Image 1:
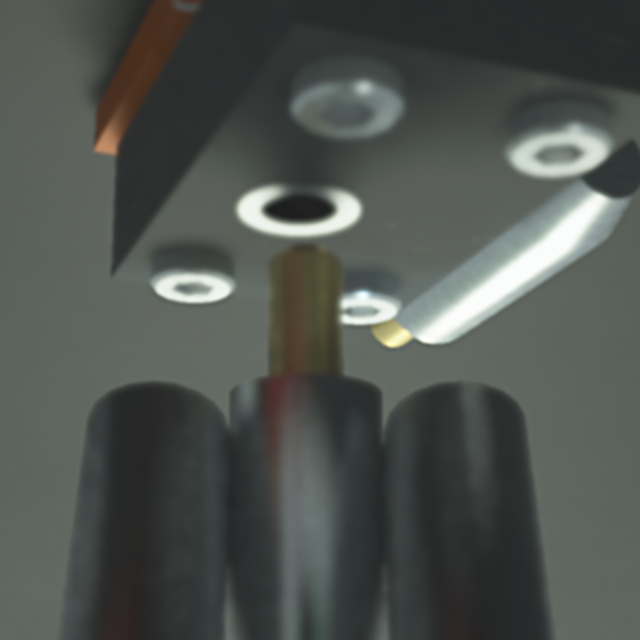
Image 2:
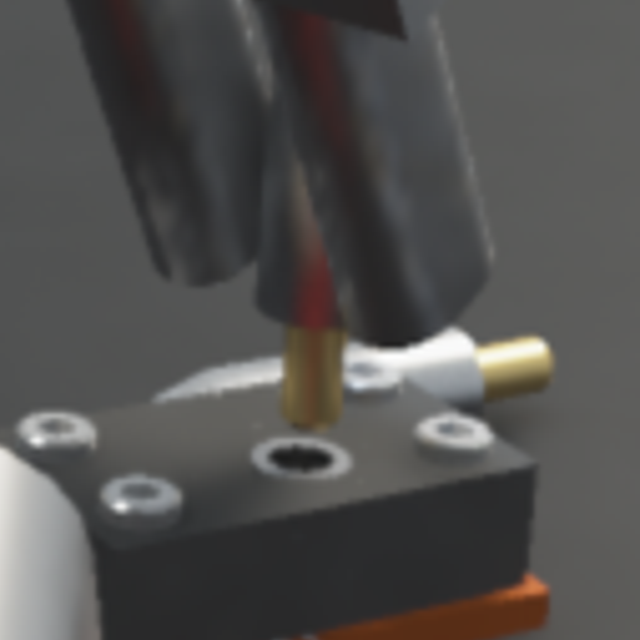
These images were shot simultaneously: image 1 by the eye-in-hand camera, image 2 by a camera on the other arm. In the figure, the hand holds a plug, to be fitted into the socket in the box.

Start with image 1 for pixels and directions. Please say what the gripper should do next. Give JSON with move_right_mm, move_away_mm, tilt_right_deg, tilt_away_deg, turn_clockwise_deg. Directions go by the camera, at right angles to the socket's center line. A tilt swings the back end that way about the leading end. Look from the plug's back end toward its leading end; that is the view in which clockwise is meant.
{"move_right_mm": -0.5, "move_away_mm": -1.6, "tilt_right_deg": 0, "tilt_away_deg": -1, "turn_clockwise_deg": 0}

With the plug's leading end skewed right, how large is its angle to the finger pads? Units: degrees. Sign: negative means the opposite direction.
0
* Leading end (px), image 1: (305, 253)
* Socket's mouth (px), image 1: (299, 210)
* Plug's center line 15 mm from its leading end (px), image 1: (306, 448)
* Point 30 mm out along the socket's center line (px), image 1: (298, 613)
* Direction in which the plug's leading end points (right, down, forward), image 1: [0.00, -0.97, 0.25]
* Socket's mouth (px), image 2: (301, 458)
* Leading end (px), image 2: (309, 423)
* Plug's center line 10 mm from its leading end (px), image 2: (317, 317)
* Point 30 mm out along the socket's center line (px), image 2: (322, 136)
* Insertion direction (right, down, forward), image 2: [-0.07, 0.90, 0.43]
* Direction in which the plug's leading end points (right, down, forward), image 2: [-0.08, 0.91, 0.41]
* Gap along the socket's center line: 2.8 mm
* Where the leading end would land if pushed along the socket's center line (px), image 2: (307, 452)
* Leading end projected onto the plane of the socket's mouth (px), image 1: (305, 218)

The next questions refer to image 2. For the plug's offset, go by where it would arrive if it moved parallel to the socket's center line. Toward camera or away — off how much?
1.6 mm away from the camera.

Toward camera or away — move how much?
1.6 mm toward the camera.
